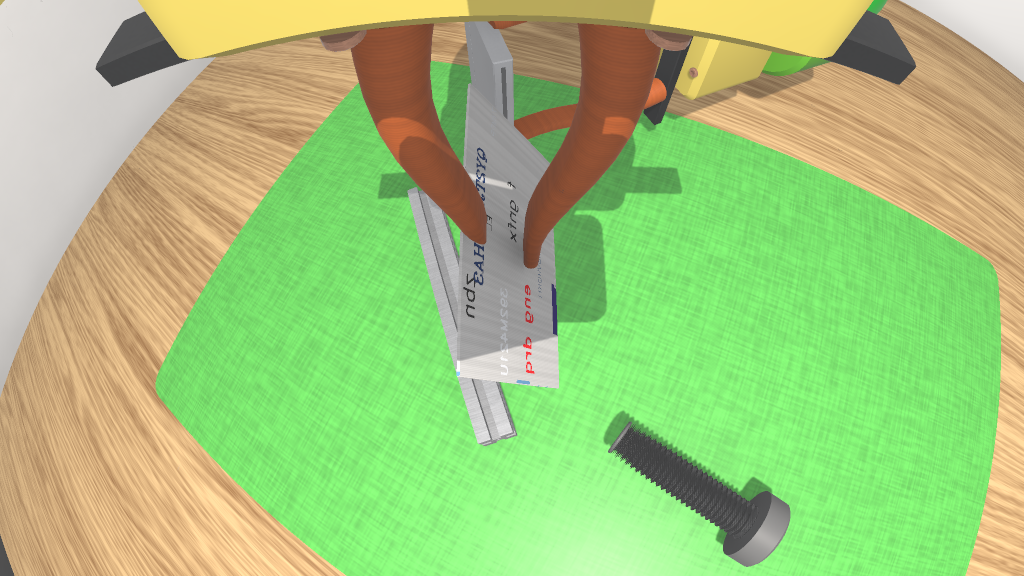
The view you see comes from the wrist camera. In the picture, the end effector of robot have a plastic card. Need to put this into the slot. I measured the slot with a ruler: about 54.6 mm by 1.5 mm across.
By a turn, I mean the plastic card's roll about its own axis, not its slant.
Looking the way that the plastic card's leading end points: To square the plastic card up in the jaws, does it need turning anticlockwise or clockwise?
Clockwise

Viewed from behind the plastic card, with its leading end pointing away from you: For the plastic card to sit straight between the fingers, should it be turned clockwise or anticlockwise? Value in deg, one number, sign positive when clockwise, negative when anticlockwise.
31

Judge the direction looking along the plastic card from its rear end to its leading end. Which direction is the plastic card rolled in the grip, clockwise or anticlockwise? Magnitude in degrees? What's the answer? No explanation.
31° anticlockwise

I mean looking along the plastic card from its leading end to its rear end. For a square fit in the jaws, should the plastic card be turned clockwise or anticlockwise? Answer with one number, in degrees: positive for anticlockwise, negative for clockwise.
31
